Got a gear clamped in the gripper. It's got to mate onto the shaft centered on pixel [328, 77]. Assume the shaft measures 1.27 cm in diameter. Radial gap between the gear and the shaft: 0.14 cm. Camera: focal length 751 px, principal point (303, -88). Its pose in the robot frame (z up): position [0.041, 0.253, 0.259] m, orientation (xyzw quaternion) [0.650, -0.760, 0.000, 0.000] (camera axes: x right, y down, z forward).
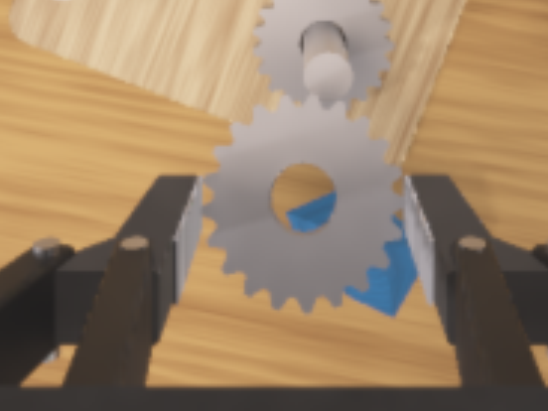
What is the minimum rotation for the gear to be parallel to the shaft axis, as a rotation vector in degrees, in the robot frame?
[-2, -18, 0]

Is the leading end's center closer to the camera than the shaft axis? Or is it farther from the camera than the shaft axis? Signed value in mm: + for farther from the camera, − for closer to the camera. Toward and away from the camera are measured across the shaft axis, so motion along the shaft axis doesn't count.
24.9

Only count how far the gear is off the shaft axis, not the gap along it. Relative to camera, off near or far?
Far

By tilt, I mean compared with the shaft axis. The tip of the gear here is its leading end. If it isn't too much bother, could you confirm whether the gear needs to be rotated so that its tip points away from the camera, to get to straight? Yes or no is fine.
No

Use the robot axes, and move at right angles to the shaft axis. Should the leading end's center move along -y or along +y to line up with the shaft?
-y

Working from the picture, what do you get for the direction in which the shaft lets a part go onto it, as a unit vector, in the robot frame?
[0.00, 0.00, -1.00]
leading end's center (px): (303, 196)
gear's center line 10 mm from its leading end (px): (303, 198)
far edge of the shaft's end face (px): (329, 101)
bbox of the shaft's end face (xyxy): [304, 52, 352, 101]
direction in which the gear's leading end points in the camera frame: [0.02, 0.32, 0.95]
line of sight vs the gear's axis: 2.5°

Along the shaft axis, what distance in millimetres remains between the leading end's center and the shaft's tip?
Hard to tell when looking along the axis: roughly 0 to 21 mm. A side view would help.
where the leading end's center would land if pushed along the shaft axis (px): (303, 174)
